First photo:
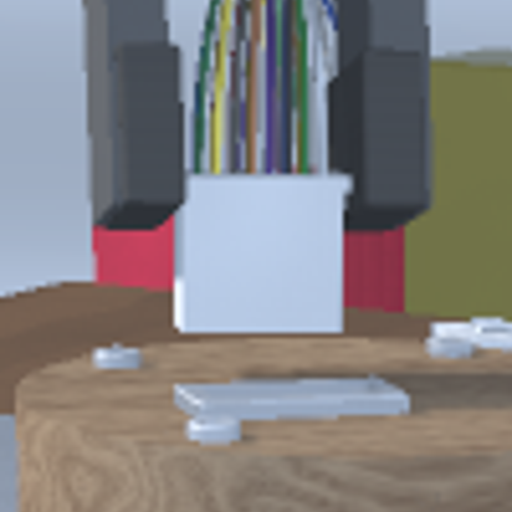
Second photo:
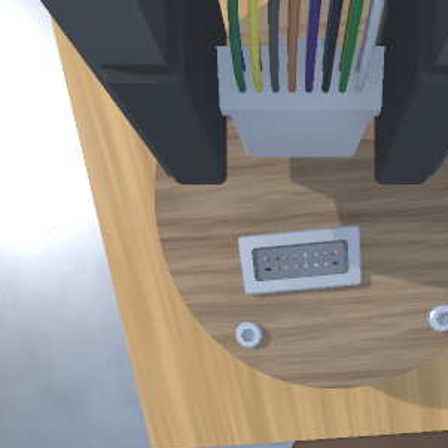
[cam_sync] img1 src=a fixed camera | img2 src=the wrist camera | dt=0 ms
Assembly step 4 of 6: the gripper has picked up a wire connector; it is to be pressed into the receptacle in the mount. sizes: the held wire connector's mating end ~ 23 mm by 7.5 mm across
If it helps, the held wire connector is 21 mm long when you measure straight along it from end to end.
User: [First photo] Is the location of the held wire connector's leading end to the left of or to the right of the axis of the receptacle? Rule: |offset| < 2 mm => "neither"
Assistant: Left

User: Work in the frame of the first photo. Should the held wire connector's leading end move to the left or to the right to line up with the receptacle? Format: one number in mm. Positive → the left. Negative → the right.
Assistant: -5

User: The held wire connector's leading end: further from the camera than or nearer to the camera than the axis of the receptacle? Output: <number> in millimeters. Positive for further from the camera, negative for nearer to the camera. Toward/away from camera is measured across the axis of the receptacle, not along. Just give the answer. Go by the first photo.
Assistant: 25

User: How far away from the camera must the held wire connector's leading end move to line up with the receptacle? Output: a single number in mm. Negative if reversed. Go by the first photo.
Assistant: -25

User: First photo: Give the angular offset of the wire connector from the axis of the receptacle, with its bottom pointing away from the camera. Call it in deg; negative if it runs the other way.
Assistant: -1

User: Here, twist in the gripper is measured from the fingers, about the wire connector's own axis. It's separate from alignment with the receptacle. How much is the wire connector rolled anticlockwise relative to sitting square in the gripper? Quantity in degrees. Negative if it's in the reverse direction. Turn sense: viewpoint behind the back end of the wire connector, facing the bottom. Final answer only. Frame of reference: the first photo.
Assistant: 0

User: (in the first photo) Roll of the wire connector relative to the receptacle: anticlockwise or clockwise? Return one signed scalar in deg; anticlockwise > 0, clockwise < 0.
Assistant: -5

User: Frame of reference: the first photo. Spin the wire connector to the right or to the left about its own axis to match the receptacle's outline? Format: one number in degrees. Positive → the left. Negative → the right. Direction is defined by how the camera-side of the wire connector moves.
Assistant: -5
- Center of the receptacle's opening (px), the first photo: (291, 389)
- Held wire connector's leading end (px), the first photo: (258, 330)
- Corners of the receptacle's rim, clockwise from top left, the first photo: (199, 387), (365, 381), (383, 391), (214, 398)
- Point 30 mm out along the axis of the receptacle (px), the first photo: (291, 160)
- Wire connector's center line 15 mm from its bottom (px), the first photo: (258, 221)
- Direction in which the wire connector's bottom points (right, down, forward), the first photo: [-0.04, 0.94, 0.34]
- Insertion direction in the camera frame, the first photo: [-0.03, 0.93, 0.36]
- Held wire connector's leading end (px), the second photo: (300, 137)
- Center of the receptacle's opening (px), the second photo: (300, 260)
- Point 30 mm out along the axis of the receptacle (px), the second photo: (297, 256)
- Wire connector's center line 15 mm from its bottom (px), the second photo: (300, 101)
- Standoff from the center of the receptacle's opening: 4 mm
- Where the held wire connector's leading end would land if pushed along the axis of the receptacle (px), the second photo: (301, 144)
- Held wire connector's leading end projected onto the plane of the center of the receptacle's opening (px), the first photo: (258, 357)

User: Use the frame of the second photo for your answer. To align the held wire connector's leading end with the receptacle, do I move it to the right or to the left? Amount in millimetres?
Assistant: 0 mm
